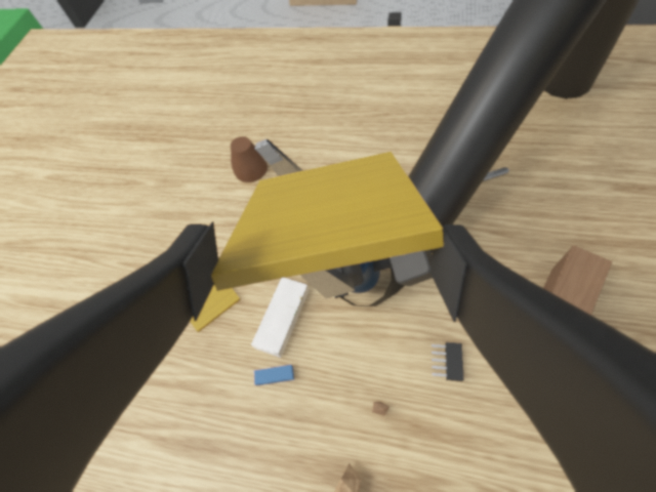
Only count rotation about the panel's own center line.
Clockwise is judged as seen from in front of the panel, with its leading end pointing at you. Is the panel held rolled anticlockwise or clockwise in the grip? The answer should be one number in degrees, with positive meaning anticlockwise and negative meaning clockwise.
-13
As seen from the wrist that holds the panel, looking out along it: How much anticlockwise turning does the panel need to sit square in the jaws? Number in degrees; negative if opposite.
-13
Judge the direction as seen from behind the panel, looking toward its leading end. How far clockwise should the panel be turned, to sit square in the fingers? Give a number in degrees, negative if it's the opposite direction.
13
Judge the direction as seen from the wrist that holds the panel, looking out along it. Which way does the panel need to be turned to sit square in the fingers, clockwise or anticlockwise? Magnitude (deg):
clockwise, 13°
